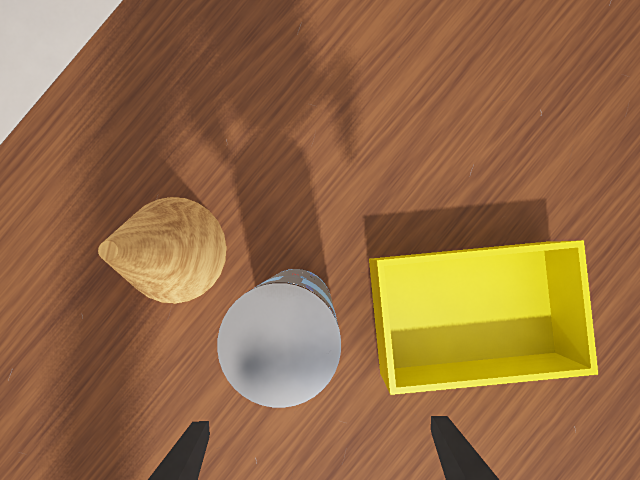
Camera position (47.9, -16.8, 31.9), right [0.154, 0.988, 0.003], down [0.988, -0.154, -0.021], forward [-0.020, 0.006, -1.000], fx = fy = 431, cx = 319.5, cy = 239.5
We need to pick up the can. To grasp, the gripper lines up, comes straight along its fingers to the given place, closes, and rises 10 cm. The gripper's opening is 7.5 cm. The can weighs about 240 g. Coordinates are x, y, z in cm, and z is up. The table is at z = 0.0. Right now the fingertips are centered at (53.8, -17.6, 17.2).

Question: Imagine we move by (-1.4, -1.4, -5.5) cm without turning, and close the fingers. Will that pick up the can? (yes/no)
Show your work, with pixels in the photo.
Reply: Open fingertips: (206, 353) and (366, 349)
Their height above the table: 11.7 cm
Way in: clear.
The fingers overlap it by 1.9 cm from their tips.
Width at the pads: 5.1 cm
Once gripped, the pads press on it about 10° from head-on.
Weight: about 240 g
Center of mass: (289, 319)
The pads can hold that.
Answer: yes

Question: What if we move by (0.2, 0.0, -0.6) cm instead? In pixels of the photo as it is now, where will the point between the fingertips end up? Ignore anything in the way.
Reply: (321, 423)

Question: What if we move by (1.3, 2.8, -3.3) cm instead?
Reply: (392, 414)

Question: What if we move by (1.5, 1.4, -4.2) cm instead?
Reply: (357, 415)

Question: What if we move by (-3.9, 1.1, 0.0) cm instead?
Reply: (333, 306)

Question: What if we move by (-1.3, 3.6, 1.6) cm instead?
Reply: (432, 383)

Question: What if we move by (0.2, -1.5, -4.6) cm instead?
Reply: (287, 392)

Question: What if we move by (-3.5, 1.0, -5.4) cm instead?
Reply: (328, 298)

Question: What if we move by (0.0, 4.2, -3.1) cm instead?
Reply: (420, 378)
